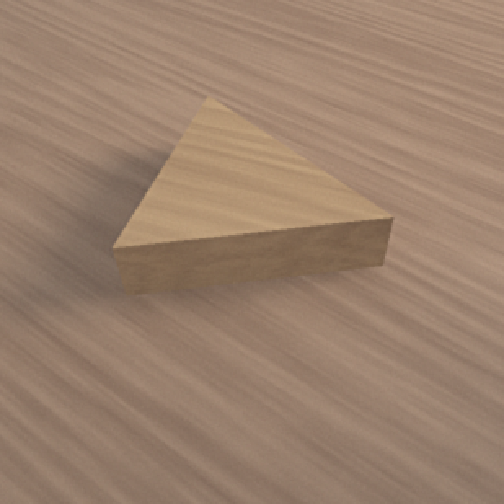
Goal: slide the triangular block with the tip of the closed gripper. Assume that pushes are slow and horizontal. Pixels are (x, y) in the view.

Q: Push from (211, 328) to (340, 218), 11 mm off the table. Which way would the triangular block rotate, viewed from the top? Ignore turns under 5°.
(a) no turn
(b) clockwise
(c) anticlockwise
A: c
